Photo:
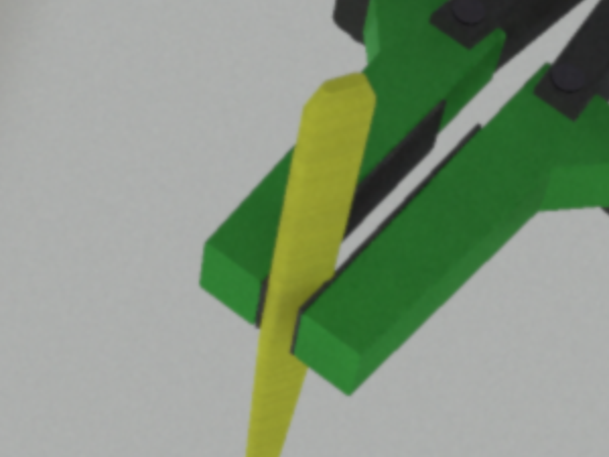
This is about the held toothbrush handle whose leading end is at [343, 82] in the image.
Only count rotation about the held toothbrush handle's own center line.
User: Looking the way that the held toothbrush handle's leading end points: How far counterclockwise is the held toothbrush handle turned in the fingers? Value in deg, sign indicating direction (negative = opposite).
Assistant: 28
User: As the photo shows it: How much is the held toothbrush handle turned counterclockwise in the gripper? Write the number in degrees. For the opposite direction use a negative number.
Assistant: -28
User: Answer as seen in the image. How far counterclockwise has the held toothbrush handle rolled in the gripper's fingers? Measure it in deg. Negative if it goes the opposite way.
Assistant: -28
